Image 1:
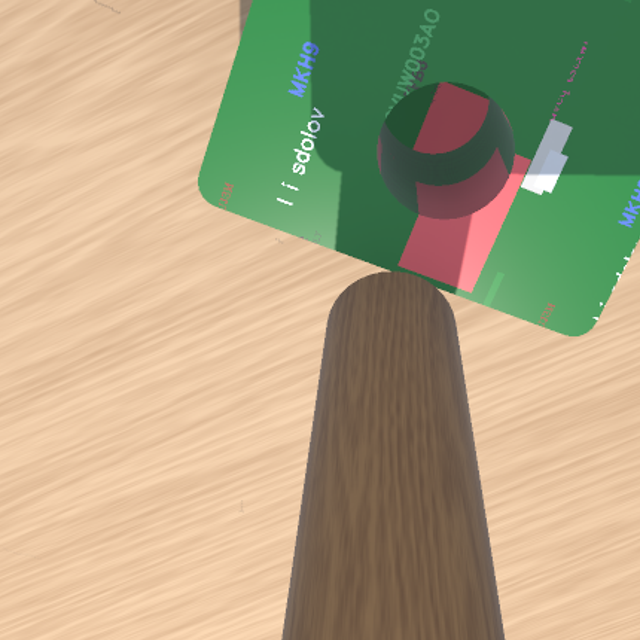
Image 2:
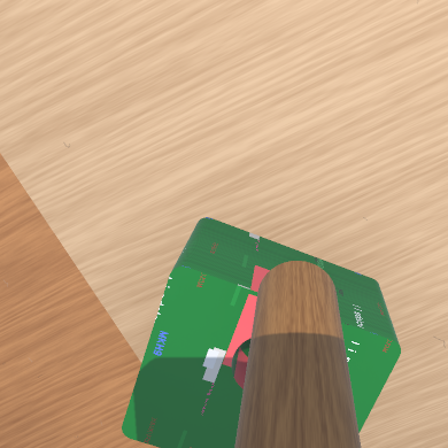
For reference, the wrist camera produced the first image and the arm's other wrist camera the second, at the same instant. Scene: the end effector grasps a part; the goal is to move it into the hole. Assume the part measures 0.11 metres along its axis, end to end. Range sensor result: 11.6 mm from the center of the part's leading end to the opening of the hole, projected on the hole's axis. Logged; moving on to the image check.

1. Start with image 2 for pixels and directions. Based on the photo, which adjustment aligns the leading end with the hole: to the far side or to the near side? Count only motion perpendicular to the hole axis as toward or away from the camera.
far side

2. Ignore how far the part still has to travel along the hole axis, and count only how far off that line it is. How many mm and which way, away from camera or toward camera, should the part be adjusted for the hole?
31 mm away from the camera.
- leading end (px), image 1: [391, 332]
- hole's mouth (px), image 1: [446, 152]
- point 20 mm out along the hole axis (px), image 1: [452, 181]
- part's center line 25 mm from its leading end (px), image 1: [391, 394]
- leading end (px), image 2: [297, 298]
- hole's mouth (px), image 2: [268, 367]
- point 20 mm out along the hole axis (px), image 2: [265, 398]
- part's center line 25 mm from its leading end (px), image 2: [297, 334]
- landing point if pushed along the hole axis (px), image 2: [297, 284]
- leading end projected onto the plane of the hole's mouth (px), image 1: [391, 308]

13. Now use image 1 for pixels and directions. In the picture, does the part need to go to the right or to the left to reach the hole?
It needs to go to the right.
